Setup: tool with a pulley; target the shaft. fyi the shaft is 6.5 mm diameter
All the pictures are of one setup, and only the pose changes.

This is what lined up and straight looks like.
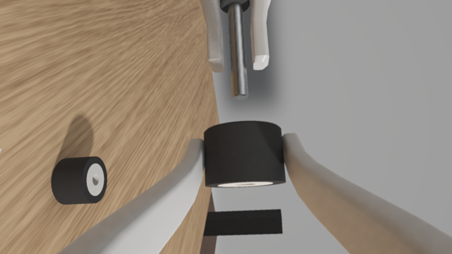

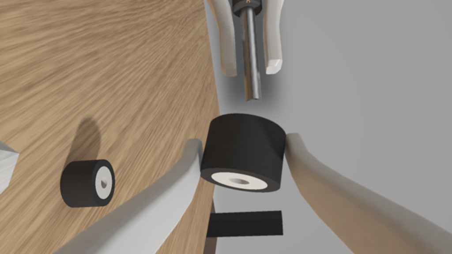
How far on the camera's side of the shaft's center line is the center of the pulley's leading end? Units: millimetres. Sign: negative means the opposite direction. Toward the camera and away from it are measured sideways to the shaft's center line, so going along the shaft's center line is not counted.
-0.1
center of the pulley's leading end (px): (247, 129)
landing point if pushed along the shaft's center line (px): (245, 102)

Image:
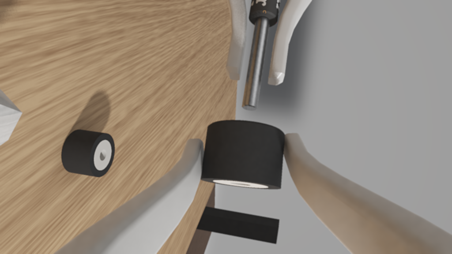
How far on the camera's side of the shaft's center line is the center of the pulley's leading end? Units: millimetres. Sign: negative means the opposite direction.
6.2
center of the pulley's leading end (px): (245, 130)
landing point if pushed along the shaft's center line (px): (250, 103)

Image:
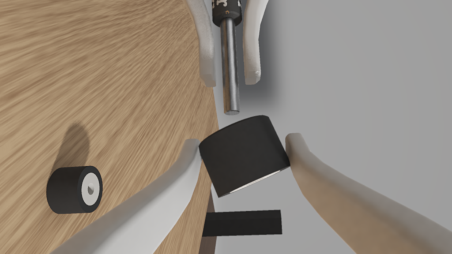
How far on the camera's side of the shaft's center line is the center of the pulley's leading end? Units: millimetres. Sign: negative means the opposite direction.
1.9
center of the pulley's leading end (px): (232, 132)
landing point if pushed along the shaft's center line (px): (231, 111)

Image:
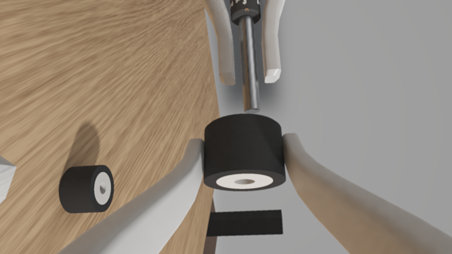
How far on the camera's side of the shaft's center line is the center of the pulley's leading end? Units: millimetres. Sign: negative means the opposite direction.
0.4
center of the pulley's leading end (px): (242, 129)
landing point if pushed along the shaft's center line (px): (241, 112)
